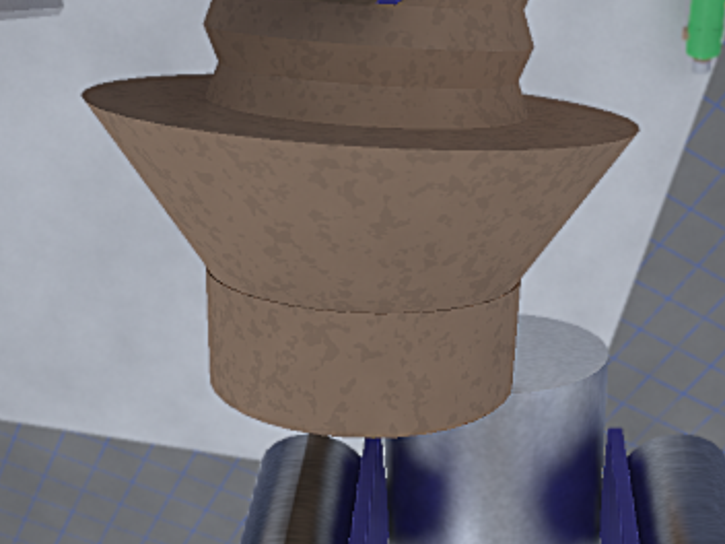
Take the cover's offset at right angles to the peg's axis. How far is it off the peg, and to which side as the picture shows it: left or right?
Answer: 13.6 mm to the left
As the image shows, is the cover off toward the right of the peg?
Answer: No
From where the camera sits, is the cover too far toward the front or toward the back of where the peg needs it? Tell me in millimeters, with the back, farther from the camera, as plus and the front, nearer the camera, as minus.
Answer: -10.1 mm
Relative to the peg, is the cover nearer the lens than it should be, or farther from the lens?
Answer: Nearer
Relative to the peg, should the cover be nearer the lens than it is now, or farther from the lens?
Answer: Farther
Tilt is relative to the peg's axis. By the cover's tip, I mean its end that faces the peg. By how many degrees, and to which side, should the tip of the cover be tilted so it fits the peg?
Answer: 4° to the right
